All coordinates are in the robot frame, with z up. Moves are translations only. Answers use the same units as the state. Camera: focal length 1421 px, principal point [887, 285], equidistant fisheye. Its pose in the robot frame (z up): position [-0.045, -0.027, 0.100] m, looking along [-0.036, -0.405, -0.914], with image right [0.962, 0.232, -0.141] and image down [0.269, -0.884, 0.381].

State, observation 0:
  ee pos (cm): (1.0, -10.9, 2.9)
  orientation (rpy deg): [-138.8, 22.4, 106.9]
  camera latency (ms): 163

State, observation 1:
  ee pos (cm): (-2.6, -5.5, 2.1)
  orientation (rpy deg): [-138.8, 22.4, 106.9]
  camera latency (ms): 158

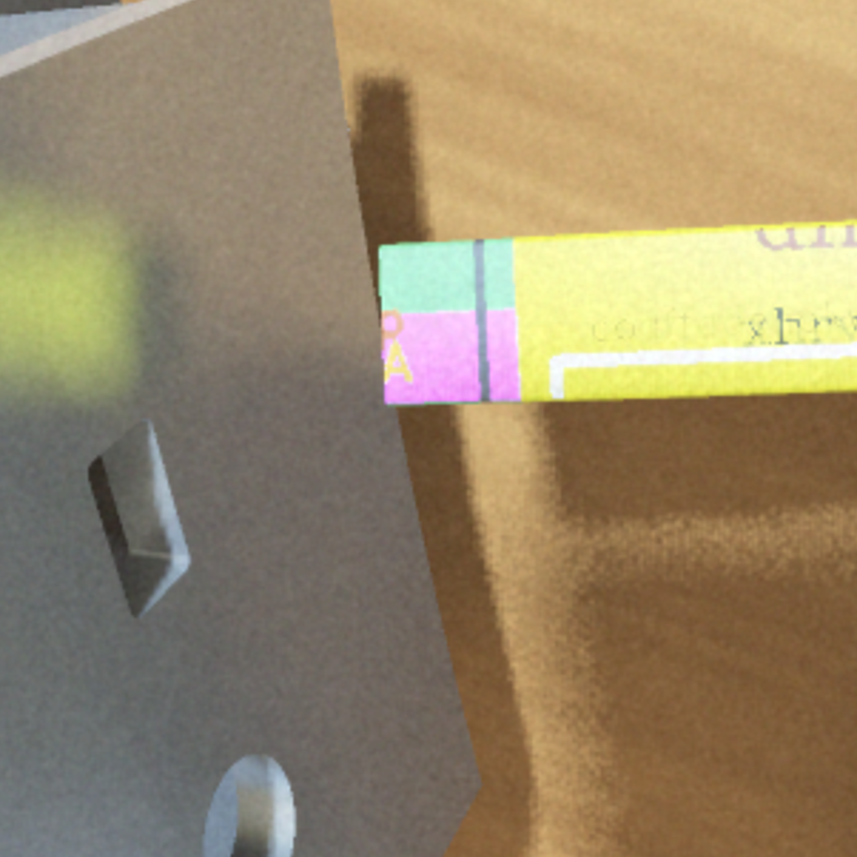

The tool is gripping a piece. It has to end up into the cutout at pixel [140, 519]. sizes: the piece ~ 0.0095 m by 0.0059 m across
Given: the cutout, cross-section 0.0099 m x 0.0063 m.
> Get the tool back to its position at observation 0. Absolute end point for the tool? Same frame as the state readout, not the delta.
(1.0, -10.9, 2.9)
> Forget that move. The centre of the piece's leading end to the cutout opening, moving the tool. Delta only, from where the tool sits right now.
(-0.8, -0.7, 1.7)
